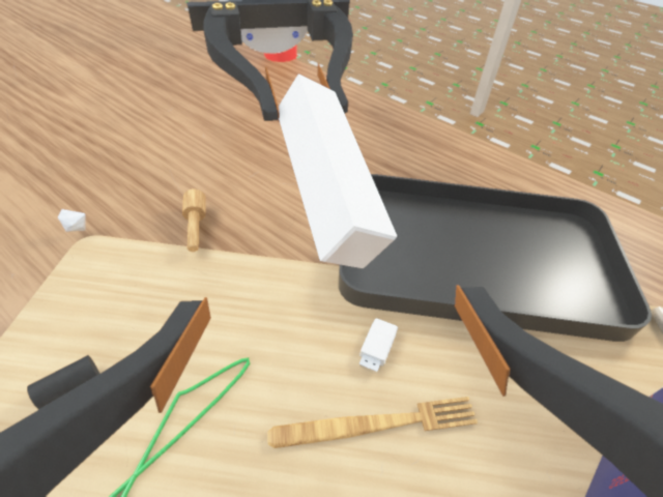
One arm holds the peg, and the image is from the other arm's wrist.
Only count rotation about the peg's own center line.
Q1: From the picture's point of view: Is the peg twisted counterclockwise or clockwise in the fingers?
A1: Clockwise
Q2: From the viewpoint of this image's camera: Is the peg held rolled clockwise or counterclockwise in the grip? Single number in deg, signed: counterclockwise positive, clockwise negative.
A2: -31
